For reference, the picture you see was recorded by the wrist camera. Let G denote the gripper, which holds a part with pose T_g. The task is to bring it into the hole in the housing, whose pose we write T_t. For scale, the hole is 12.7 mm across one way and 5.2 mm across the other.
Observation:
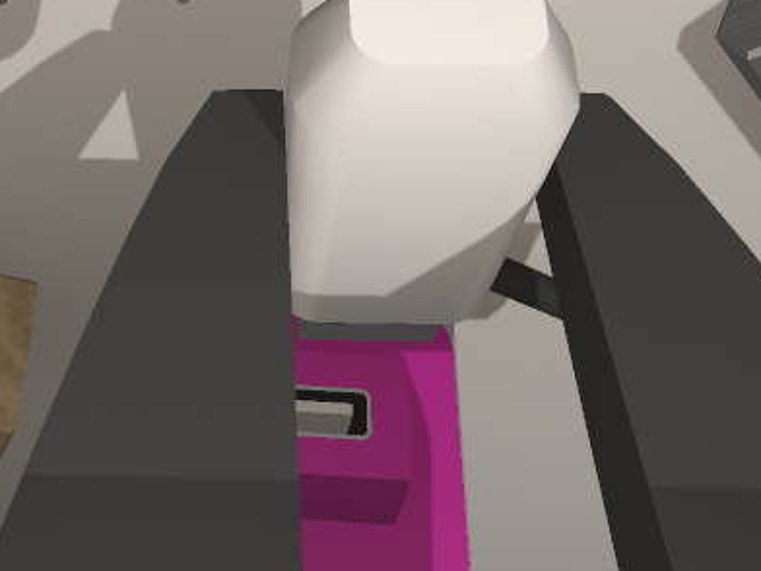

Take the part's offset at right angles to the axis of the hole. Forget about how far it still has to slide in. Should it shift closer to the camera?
No

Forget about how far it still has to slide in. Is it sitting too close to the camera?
Yes

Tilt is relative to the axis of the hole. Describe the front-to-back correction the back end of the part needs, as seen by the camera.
Leaning away from the camera

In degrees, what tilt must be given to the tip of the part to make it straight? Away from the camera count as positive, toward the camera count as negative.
-8°

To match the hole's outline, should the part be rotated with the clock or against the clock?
with

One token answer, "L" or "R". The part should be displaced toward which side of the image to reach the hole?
L

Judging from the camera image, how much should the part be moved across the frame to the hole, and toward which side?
3 mm toward the left
